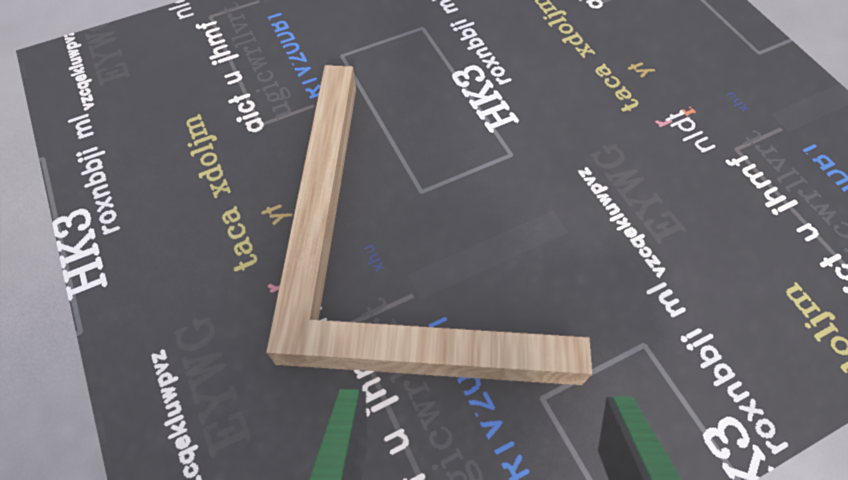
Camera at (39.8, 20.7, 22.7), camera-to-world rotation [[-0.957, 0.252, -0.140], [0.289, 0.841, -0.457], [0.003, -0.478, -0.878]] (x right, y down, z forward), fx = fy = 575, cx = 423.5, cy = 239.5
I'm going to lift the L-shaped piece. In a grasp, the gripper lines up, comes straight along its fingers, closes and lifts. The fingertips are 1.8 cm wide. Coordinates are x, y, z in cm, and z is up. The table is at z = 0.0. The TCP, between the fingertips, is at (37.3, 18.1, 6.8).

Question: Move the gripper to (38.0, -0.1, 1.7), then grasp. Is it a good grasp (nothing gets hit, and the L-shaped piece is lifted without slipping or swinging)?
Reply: Yes.

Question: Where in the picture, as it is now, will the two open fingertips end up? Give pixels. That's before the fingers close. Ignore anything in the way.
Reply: (272, 78) and (400, 80)
